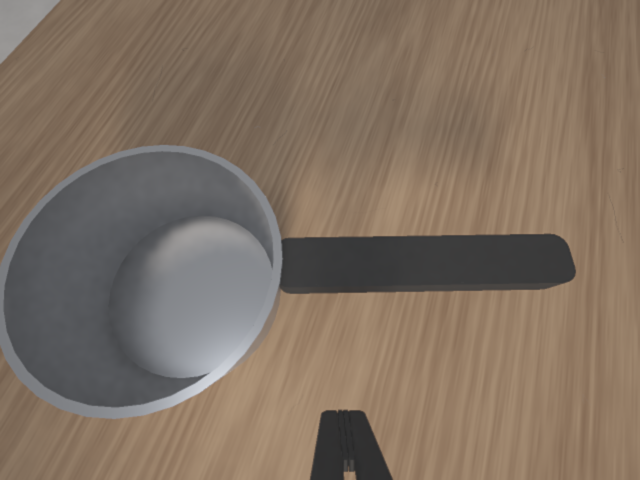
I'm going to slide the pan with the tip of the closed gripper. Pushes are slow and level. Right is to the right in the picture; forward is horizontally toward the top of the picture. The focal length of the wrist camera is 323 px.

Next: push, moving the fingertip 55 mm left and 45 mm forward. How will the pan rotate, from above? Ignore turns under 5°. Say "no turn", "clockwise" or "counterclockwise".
no turn
